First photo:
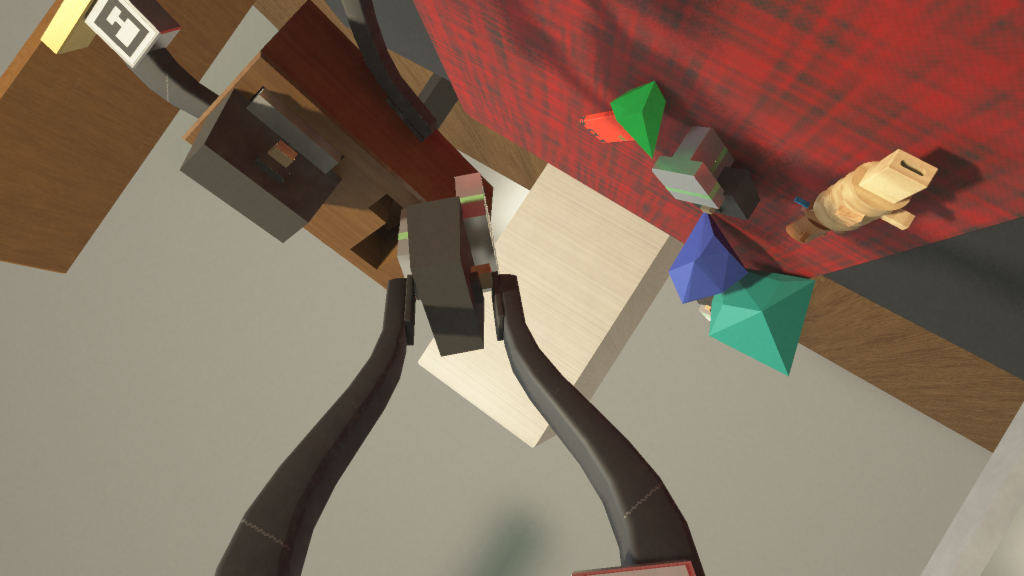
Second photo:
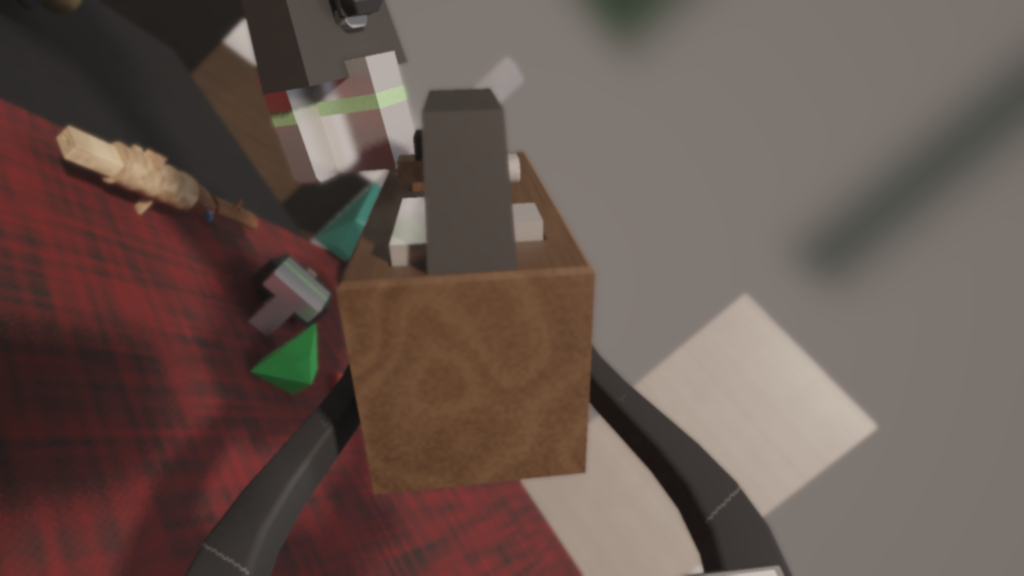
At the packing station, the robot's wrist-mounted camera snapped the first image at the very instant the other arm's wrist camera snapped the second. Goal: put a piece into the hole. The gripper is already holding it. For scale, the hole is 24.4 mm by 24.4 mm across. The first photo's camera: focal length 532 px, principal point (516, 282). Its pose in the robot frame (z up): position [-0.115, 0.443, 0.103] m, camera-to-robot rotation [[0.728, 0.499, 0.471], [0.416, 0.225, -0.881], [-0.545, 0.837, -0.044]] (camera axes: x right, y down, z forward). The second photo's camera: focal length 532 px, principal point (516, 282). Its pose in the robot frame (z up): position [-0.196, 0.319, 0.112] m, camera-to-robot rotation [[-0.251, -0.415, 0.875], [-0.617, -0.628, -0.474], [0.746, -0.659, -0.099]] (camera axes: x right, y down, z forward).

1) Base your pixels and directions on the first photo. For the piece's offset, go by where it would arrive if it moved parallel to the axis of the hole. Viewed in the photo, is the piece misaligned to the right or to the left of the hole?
Right
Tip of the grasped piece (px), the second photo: (368, 166)
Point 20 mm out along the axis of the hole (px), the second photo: (458, 83)
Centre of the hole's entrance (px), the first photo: (390, 241)
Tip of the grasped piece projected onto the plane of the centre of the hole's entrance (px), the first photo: (447, 209)
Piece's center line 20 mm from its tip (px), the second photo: (341, 75)
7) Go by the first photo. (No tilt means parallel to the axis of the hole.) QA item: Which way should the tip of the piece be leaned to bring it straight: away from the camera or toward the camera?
The tip should be leaned 7° toward the camera.
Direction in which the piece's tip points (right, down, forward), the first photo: [-0.12, -0.63, 0.77]
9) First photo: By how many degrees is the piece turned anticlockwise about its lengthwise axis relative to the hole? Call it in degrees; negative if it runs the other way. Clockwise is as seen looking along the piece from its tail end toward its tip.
-30
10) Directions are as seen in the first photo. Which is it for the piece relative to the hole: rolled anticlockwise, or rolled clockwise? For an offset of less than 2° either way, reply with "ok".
Clockwise
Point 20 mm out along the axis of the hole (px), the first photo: (376, 288)
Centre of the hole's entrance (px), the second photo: (464, 174)
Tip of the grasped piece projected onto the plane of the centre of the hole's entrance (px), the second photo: (370, 176)
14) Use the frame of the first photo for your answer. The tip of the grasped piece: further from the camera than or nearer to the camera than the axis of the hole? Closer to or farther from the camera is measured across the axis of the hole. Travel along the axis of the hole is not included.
Nearer
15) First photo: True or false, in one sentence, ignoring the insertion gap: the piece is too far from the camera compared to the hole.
False, it is not too far from the camera.
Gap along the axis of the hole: 2 mm
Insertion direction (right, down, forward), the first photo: [0.01, -0.70, 0.72]
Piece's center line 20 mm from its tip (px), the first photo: (448, 256)
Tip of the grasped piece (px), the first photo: (446, 214)
